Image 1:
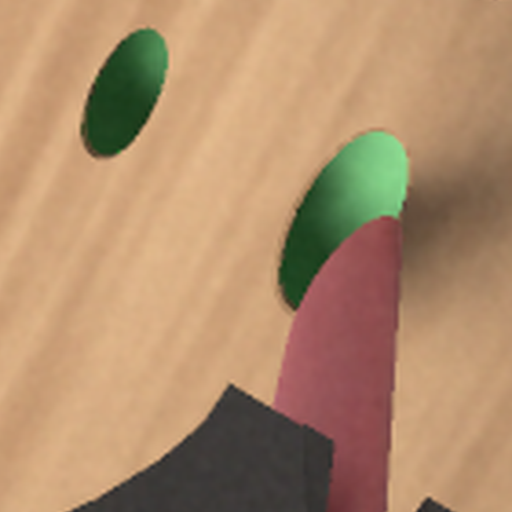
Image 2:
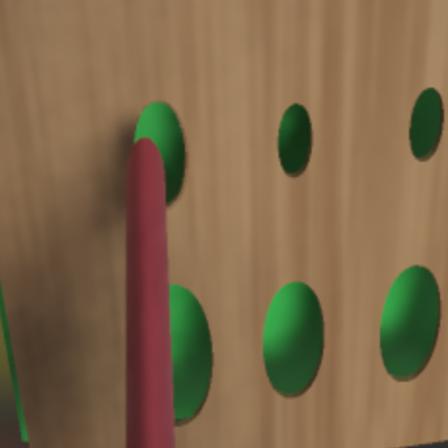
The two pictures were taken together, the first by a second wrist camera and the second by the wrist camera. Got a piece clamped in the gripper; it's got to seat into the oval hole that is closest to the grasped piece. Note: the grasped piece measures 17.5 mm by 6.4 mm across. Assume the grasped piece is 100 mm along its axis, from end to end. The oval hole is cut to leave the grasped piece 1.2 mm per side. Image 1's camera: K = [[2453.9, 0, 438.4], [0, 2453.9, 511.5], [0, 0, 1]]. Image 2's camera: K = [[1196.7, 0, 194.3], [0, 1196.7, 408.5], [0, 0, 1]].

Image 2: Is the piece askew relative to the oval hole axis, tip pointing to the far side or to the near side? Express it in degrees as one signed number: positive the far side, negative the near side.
-7

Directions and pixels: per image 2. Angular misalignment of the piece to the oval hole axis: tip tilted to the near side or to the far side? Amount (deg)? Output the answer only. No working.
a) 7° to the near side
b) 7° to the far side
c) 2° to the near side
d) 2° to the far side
a

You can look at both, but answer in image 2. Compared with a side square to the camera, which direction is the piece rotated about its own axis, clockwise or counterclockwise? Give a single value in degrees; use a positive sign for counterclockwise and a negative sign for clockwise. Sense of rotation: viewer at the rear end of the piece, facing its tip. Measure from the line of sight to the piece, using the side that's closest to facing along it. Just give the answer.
0

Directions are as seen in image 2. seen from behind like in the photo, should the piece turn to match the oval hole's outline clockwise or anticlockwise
anticlockwise

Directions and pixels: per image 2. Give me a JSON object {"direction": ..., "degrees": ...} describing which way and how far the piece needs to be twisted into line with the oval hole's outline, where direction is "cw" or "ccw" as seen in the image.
{"direction": "ccw", "degrees": 3}

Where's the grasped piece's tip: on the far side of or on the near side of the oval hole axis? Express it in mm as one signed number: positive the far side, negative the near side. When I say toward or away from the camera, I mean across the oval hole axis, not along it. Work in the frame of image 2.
-2.4

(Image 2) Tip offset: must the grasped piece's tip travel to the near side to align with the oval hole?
No

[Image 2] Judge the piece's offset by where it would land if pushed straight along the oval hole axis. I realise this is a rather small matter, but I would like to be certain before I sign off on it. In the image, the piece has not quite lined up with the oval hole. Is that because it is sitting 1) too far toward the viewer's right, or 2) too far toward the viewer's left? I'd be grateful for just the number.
2

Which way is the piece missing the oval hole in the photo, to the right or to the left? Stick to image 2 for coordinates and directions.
It's missing it to the left.
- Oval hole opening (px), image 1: (341, 226)
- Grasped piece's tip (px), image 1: (343, 298)
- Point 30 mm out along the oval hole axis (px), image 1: (259, 324)
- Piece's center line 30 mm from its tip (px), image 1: (329, 393)
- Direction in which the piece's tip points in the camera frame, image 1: [0.00, -0.33, 0.94]
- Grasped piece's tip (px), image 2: (145, 182)
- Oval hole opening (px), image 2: (160, 157)
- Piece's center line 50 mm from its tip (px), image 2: (149, 406)
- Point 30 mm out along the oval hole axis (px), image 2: (189, 246)
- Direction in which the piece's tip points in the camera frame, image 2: [-0.04, -0.73, 0.68]
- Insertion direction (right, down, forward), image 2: [-0.17, -0.61, 0.77]
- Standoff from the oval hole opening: 11.3 mm
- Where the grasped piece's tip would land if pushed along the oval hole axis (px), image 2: (136, 151)
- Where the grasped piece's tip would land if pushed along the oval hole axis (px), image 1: (370, 262)

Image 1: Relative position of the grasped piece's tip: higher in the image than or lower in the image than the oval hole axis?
Lower

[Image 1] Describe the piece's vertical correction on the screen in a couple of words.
Move it up
